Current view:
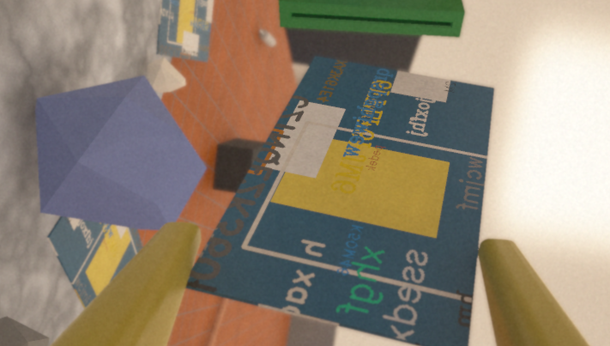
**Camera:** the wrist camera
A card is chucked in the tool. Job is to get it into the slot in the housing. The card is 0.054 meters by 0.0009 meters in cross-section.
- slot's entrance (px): (371, 20)
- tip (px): (402, 72)
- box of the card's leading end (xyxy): [319, 56, 489, 89]
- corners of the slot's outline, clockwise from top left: (293, 14), (448, 23), (447, 26), (294, 17)
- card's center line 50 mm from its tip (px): (364, 186)
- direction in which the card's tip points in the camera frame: [0.24, -0.68, 0.69]
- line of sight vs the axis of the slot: 28°
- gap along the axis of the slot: 31.8 mm
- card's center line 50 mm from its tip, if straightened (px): (410, 194)
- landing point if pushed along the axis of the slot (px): (399, 19)
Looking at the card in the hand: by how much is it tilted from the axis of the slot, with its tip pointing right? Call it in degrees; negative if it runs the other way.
12
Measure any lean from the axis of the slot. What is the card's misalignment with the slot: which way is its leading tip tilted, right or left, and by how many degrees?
Right, 12 degrees
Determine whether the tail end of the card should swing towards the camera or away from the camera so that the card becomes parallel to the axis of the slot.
away
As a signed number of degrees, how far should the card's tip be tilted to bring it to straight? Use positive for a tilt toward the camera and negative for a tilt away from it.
+2°
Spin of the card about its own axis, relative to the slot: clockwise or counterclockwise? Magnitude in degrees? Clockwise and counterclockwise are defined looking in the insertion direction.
0°
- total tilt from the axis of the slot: 12°
